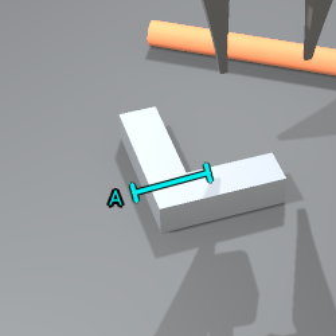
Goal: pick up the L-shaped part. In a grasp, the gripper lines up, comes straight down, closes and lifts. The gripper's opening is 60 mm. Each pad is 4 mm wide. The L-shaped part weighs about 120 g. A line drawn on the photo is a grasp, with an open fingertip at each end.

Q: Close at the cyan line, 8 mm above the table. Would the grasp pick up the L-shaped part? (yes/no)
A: yes
